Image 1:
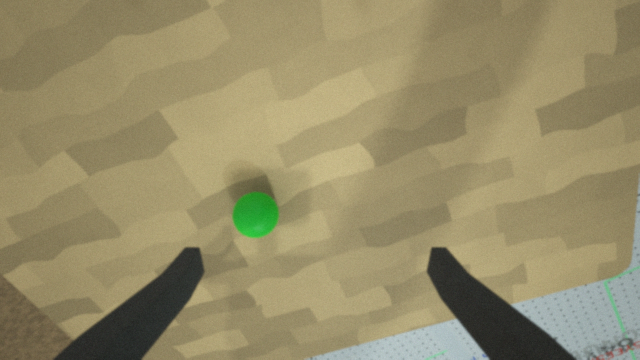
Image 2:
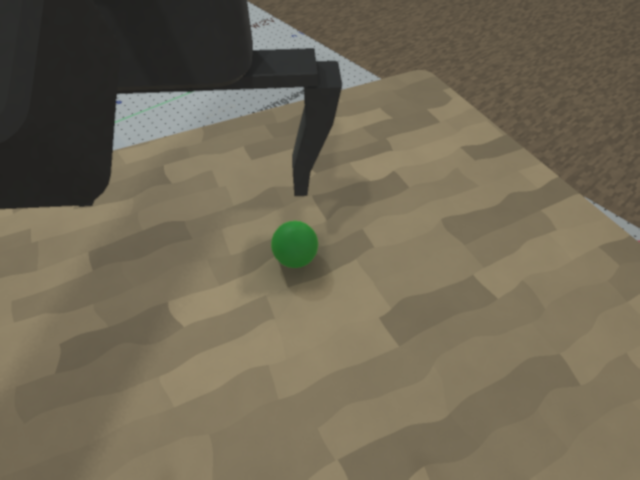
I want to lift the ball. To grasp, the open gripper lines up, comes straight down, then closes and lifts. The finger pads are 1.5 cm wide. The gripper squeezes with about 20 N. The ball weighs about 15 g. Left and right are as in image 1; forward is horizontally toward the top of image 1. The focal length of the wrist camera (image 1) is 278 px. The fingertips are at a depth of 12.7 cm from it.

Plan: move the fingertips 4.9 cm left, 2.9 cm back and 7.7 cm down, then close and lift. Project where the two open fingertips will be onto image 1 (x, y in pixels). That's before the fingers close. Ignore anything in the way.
[181, 223] and [319, 223]

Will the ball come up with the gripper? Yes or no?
No

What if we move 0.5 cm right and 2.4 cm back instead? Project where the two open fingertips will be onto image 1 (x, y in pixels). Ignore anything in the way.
[222, 299] and [431, 298]

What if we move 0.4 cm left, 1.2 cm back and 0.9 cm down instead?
[205, 267] and [410, 267]

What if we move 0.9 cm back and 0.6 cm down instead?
[210, 267] and [421, 267]

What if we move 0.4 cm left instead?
[194, 260] and [421, 260]

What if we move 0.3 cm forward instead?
[201, 255] and [429, 254]

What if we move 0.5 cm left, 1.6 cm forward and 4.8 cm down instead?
[219, 183] and [394, 184]

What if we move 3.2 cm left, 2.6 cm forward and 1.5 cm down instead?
[134, 193] and [356, 193]
